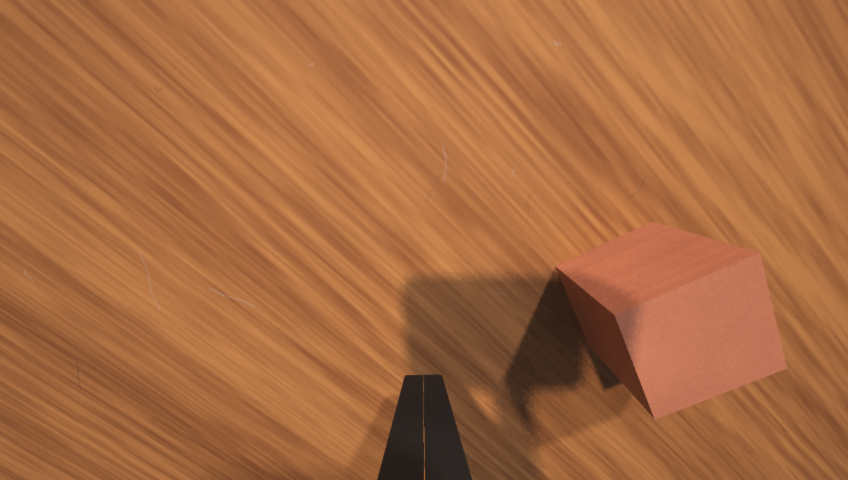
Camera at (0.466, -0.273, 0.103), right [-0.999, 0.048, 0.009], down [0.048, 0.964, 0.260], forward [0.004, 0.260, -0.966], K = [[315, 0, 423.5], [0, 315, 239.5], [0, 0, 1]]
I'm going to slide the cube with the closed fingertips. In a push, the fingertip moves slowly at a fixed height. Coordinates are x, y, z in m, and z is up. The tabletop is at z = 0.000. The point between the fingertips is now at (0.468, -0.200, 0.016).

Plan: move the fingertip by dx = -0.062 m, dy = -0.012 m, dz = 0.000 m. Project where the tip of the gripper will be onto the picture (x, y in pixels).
(617, 344)

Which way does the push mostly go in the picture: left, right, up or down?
right

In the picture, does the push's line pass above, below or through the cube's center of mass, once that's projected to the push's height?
Below it

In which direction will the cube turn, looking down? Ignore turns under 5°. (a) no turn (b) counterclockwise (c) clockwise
b

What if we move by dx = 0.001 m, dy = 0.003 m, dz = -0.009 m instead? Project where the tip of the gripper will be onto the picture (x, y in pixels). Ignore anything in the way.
(422, 374)

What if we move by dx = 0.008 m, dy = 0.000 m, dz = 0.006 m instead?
(399, 399)
